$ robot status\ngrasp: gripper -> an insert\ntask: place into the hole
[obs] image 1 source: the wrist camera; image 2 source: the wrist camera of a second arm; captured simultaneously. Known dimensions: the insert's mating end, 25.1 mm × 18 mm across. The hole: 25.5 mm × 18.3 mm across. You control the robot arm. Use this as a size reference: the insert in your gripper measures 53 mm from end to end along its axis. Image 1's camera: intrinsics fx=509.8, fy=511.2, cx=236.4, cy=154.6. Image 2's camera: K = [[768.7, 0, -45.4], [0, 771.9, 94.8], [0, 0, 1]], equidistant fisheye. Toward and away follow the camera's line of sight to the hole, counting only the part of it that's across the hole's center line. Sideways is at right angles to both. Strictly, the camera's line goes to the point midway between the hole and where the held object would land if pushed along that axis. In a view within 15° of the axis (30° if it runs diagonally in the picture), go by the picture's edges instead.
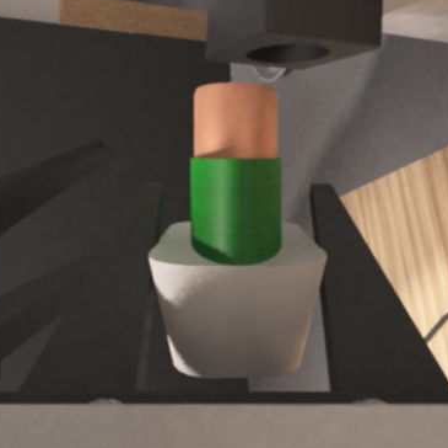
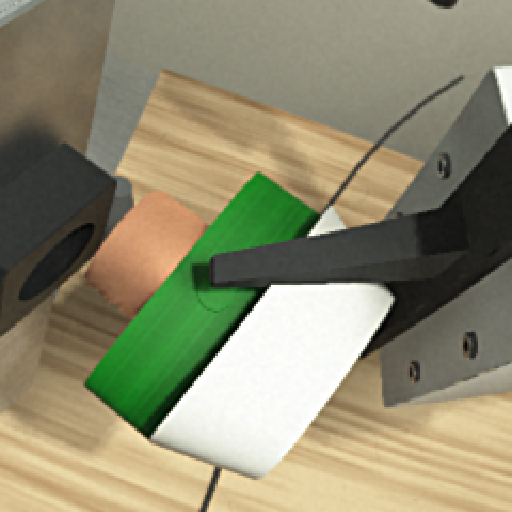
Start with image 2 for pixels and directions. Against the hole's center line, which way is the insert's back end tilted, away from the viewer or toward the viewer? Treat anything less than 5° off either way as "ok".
ok
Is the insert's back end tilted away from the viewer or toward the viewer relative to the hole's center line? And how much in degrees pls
Away, 2.0°
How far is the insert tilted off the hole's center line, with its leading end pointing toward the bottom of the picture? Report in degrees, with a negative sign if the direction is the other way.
-0.1
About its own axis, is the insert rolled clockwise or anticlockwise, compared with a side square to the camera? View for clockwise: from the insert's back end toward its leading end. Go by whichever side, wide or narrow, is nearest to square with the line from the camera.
Clockwise
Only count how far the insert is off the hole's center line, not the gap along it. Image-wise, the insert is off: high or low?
High
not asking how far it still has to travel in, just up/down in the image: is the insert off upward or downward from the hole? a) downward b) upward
b
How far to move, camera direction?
9.8 mm away from the camera.
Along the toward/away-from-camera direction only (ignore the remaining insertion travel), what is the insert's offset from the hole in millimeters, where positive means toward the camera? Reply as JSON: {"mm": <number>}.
{"mm": 9.8}
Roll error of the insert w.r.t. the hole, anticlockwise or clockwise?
Anticlockwise
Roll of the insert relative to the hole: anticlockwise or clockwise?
Anticlockwise
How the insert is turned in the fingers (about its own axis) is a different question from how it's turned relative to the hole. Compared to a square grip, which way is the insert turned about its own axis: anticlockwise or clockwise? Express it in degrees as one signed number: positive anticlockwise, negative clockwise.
-1.3
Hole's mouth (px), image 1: [286, 54]
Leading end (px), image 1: [235, 90]
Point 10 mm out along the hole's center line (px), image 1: [284, 96]
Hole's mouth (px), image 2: [57, 262]
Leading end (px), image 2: [122, 234]
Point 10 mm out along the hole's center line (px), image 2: [91, 289]
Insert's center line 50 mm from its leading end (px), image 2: [312, 381]
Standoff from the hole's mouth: 10.4 mm
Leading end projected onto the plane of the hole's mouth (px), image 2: [85, 205]
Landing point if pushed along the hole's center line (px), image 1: [237, 42]
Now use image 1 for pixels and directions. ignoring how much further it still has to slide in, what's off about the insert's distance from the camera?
it's too close
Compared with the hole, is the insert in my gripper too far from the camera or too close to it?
It's too close to the camera.
